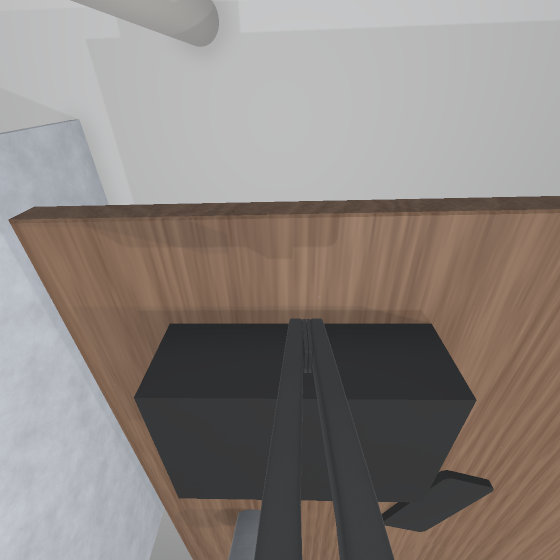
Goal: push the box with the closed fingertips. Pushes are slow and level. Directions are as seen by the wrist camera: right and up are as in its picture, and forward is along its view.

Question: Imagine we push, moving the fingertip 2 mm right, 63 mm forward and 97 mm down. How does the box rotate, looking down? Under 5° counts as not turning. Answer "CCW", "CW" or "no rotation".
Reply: no rotation

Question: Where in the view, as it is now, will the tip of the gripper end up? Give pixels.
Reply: [301, 442]
